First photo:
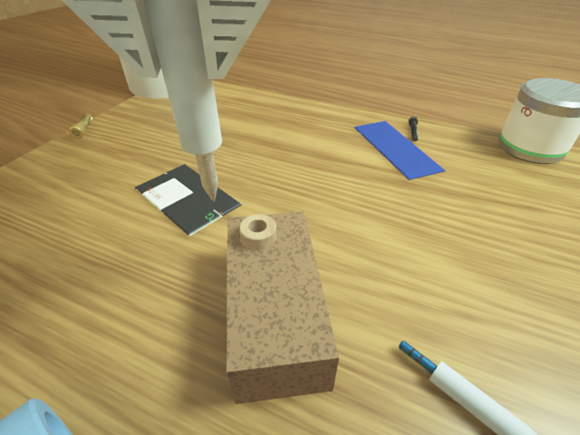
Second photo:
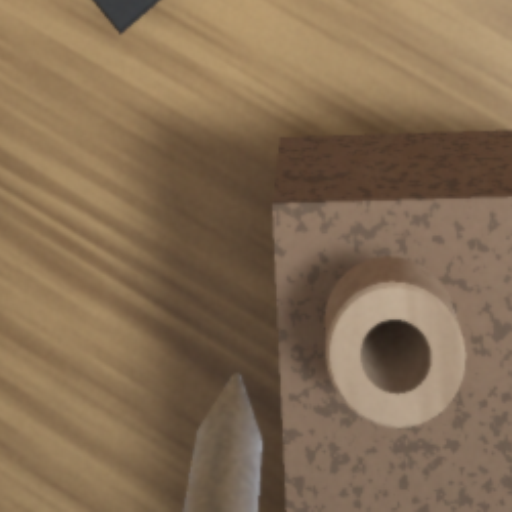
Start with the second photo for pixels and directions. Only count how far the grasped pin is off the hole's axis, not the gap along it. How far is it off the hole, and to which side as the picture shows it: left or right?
16 mm to the left

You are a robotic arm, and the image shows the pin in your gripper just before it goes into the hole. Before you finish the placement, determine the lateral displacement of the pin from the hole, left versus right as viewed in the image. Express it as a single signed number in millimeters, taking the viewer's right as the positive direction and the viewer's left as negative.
-16 mm

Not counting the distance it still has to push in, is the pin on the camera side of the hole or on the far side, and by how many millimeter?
On the camera side, 4 mm.

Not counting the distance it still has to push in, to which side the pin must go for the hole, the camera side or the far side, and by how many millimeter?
To the far side, 4 mm.

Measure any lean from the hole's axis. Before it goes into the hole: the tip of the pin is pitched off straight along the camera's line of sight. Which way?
Toward the lens

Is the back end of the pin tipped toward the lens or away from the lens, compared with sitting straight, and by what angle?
Away from the lens, 5°
